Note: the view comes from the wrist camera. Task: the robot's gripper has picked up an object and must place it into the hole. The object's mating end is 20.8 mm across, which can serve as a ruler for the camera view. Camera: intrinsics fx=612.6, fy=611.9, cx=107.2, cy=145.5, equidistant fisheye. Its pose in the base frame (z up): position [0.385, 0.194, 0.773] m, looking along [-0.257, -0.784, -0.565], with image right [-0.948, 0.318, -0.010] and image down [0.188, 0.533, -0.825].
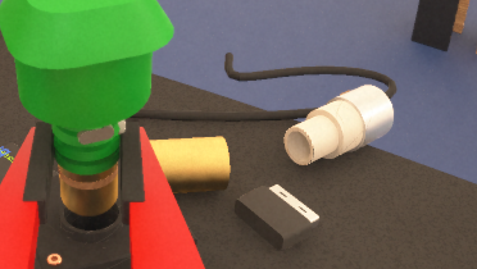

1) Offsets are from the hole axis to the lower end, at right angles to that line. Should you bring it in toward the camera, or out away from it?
Out away from it

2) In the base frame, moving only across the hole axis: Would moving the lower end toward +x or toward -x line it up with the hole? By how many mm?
1.9 mm -x

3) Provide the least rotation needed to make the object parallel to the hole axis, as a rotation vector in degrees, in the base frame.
[6, -2, 0]

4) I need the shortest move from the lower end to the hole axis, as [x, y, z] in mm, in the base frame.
[-1.9, -4.8, 0.0]

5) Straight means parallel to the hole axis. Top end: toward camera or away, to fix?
away

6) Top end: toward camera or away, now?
toward

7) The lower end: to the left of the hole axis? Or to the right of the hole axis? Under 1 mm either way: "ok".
ok

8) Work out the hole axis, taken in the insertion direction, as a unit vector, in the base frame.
[0.00, 0.00, -1.00]

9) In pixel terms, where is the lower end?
(89, 197)

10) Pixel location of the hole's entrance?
(91, 212)

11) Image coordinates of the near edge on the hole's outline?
(92, 230)

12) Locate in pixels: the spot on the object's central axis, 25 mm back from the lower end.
(87, 146)

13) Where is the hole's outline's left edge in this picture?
(63, 212)

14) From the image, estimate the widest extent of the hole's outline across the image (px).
55

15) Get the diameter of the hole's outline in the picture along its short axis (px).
36

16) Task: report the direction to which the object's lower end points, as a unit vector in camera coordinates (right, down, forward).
[0.01, 0.75, 0.66]

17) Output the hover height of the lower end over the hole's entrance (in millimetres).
11.4

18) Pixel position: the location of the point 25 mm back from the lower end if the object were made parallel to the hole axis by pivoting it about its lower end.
(87, 141)

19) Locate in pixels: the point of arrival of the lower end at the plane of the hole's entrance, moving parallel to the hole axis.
(90, 220)

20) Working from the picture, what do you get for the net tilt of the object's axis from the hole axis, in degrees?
7
